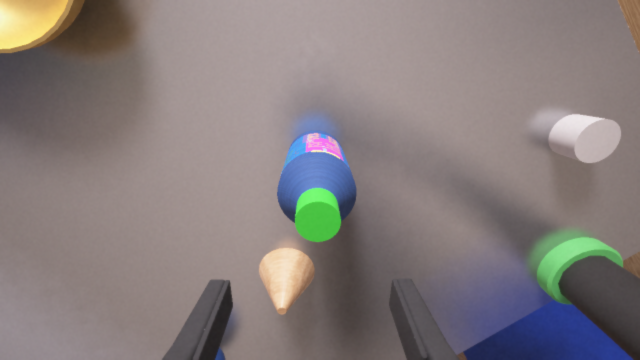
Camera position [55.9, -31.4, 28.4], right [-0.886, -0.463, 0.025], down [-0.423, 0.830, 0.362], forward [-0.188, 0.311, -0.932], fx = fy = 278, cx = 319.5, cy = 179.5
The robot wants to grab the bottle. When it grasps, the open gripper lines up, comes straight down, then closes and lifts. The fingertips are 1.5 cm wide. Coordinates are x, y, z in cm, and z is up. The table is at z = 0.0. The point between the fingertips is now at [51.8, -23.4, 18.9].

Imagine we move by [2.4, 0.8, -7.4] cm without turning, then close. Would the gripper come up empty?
Yes.
